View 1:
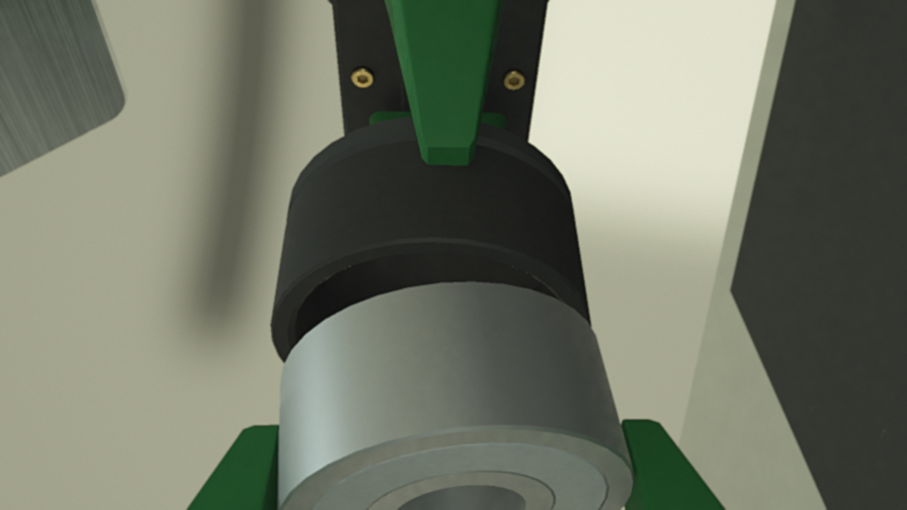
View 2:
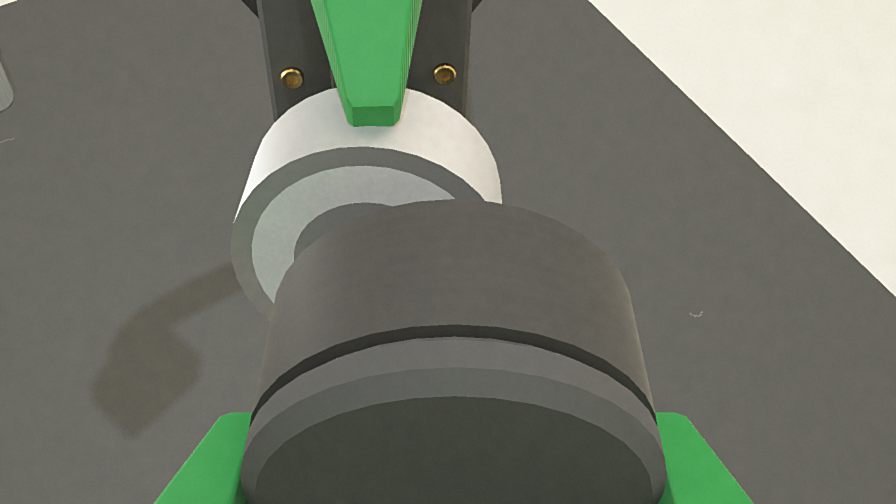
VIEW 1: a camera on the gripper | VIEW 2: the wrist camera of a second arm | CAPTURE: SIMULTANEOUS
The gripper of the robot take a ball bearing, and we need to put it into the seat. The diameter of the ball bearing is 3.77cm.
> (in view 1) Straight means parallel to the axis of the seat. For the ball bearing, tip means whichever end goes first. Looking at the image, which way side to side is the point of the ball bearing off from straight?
Left
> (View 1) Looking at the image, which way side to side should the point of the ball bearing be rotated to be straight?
Right
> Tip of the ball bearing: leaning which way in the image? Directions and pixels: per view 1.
Left
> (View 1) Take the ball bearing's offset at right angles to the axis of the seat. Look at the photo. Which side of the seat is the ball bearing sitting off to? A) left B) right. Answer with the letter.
B
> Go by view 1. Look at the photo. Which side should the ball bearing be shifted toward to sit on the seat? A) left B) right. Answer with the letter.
A
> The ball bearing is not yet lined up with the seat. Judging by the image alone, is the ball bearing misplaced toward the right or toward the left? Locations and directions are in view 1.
Toward the right
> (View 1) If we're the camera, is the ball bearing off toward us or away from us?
toward us
